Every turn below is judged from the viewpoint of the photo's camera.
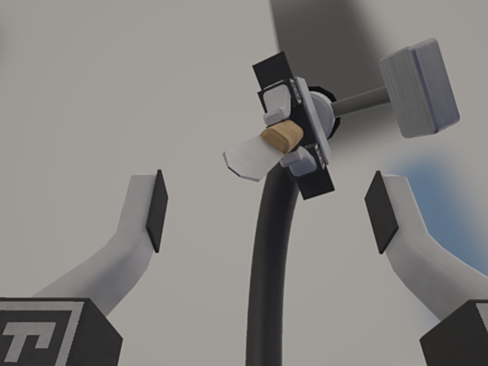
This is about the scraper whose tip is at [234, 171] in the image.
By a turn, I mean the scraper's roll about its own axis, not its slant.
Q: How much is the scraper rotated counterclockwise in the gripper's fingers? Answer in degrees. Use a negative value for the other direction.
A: 32
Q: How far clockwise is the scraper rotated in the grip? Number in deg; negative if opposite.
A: -32
